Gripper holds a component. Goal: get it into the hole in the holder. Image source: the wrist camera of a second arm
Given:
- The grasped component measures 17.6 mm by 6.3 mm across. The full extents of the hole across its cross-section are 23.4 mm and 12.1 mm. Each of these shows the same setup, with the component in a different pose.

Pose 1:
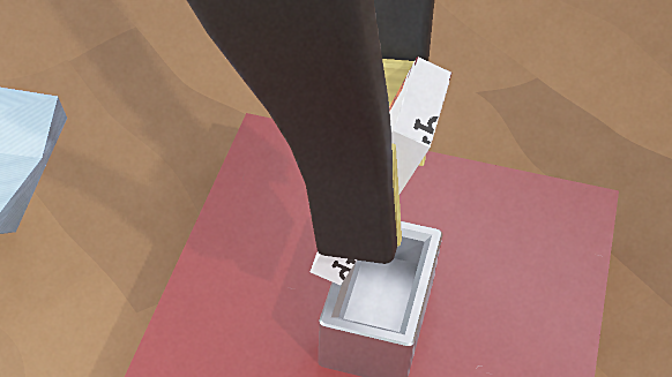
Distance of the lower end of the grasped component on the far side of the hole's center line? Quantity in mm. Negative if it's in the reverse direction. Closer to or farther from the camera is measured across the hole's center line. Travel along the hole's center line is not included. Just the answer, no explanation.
1.4

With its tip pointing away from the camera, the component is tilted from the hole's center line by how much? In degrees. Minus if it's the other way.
3

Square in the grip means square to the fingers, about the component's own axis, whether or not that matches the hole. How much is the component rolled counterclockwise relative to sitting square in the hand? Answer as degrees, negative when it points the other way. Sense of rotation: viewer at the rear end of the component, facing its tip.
0

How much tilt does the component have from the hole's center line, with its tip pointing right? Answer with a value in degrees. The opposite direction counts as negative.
-17
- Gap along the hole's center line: 6.3 mm

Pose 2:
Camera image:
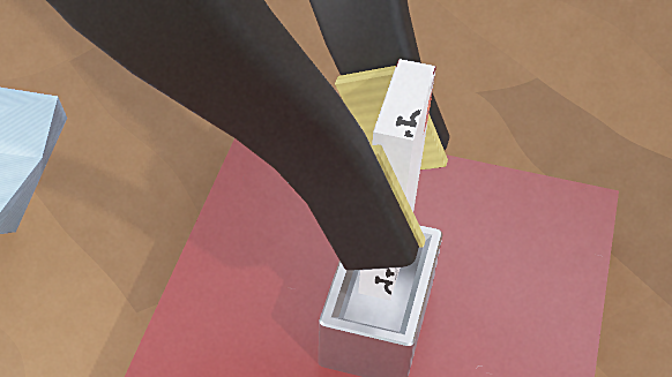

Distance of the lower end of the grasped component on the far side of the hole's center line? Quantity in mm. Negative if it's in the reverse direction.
0.0

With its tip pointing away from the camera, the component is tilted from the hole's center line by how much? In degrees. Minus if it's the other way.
0

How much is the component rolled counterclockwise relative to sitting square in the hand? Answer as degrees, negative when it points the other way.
0

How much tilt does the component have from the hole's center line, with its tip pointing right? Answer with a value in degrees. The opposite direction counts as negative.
0
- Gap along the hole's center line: 3.8 mm

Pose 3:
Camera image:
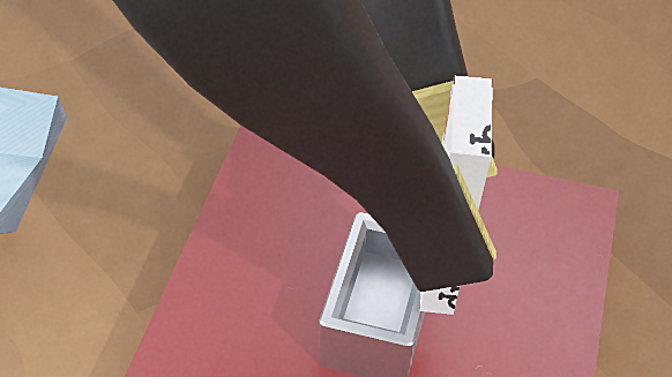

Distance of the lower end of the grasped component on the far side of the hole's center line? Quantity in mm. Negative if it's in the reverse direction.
-0.8

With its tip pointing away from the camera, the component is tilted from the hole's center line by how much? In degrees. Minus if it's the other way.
0

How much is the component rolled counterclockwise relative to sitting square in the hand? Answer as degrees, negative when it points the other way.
0

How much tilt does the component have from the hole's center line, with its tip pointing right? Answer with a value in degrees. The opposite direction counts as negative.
0
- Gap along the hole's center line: 3.1 mm

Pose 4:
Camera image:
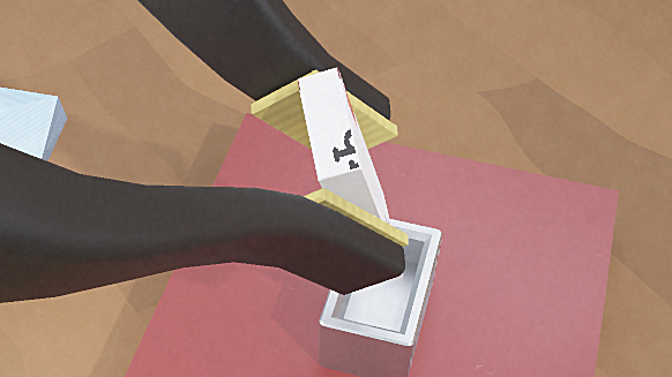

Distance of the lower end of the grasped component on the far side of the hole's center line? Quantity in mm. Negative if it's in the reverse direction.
-2.3

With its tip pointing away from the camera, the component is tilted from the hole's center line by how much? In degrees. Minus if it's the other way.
17

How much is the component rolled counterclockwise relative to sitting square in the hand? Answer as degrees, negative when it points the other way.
7

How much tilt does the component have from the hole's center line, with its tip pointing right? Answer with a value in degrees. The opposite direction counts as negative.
12
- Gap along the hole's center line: 13.2 mm

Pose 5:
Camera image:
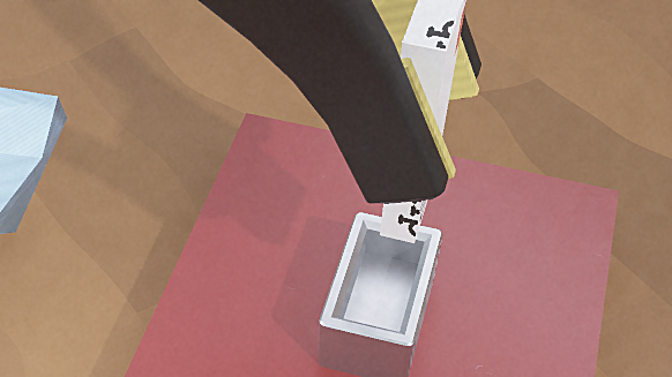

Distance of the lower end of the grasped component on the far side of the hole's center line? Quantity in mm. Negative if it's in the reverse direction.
1.0

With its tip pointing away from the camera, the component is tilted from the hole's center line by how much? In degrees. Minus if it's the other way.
0

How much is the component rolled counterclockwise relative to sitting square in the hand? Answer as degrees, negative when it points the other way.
0

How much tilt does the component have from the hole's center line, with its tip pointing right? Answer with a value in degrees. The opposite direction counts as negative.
0
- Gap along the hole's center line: 20.2 mm

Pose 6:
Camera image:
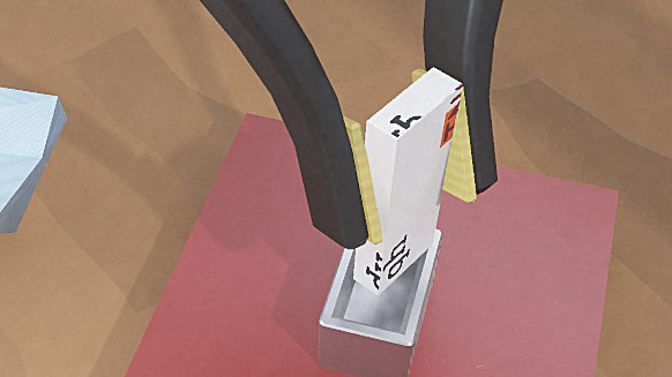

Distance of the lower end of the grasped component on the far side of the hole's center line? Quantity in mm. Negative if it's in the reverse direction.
3.5

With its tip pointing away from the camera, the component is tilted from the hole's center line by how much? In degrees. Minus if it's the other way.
0

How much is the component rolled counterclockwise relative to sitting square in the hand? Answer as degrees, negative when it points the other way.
19

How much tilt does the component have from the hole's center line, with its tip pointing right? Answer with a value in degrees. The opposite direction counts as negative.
0
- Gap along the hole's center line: 0.1 mm

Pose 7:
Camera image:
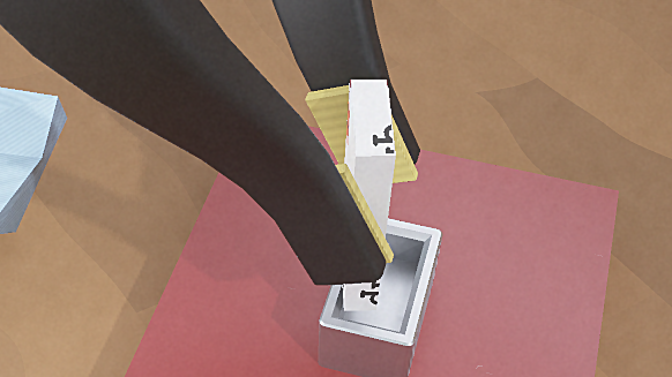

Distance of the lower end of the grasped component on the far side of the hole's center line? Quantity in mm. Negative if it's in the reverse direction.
-0.9

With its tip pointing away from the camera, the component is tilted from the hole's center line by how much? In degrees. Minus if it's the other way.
0

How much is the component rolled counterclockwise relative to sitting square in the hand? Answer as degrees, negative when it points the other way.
17

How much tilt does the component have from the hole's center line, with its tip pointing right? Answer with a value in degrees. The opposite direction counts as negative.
0
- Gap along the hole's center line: 0.2 mm

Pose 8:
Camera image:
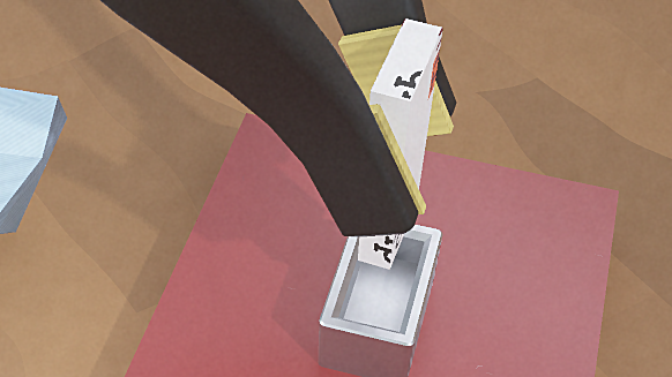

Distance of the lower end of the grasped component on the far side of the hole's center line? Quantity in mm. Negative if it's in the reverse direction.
2.7

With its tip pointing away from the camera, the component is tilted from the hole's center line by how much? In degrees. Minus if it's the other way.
1

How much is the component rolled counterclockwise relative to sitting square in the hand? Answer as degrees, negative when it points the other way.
-2

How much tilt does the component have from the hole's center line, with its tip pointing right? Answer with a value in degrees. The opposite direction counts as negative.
0
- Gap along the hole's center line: 10.1 mm
